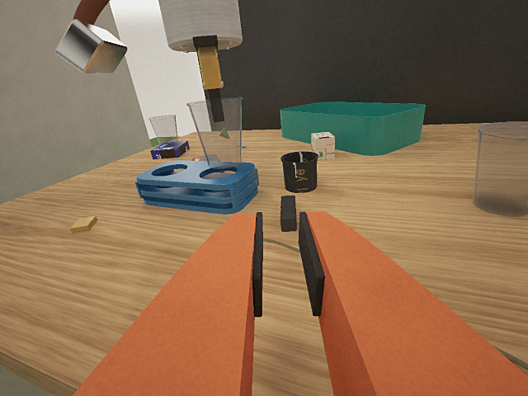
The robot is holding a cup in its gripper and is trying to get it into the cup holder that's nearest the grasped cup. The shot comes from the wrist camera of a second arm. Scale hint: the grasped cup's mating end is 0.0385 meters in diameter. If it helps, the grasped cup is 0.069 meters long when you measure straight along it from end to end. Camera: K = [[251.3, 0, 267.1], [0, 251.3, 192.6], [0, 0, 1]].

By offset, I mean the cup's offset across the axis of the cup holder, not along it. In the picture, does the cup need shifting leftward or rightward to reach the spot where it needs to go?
It needs shifting leftward.
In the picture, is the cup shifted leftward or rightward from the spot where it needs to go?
It's shifted rightward.
